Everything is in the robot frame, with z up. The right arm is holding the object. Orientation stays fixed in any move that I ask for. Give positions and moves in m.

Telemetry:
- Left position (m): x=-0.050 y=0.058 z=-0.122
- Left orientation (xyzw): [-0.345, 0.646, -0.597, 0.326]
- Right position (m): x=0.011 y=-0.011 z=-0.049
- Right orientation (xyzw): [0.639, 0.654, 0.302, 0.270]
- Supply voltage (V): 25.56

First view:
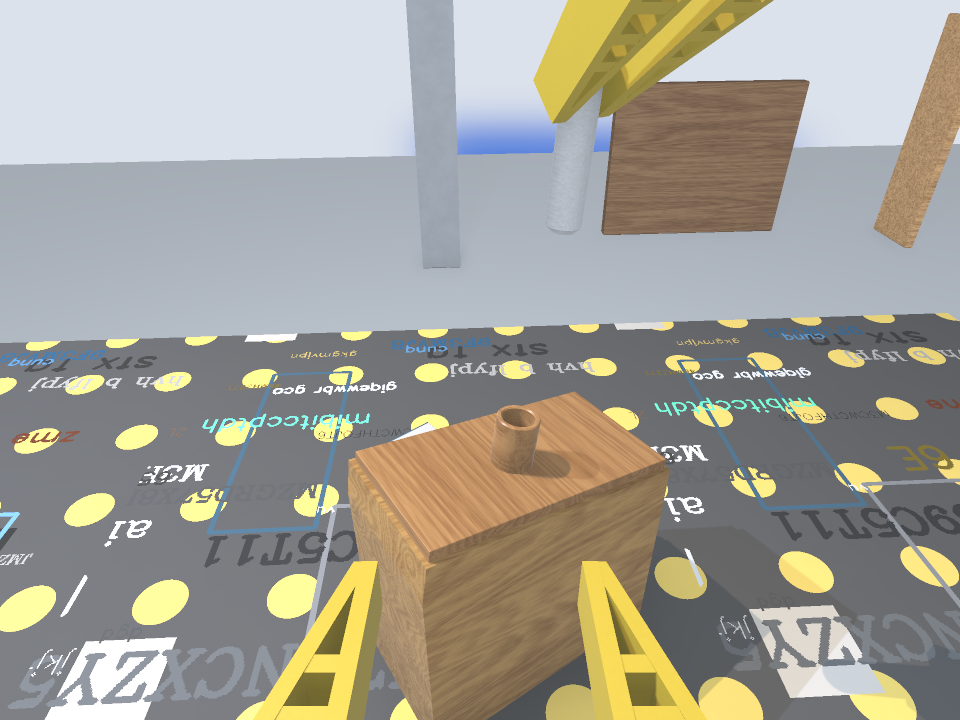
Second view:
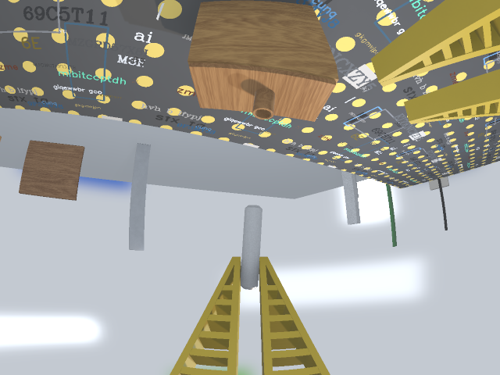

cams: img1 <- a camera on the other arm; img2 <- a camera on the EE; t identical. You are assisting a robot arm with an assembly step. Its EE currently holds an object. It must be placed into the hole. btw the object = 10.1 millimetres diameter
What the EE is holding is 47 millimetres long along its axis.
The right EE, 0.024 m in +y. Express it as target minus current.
x=0.000 y=0.024 z=0.000
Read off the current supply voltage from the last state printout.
25.56 V
